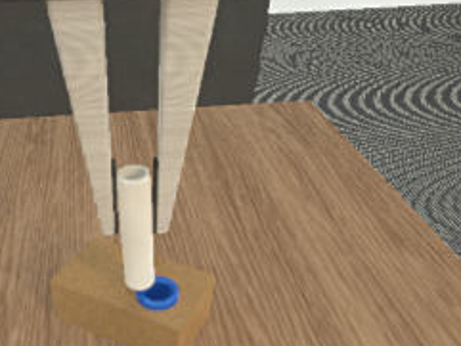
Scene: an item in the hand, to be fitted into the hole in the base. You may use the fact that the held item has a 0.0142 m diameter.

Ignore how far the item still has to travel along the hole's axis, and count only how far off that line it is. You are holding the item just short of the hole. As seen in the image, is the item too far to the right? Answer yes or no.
No
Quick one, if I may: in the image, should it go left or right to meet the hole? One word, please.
right
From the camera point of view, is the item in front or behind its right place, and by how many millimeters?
Behind, 2.7 mm
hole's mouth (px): x=157, y=289
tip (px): x=139, y=280
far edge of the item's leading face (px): x=139, y=270
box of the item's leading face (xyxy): [125, 270, 153, 290]
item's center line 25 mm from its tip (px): x=137, y=240
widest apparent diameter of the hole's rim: 29 px
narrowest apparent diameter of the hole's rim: 20 px
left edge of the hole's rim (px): x=143, y=289
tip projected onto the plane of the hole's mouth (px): x=139, y=286
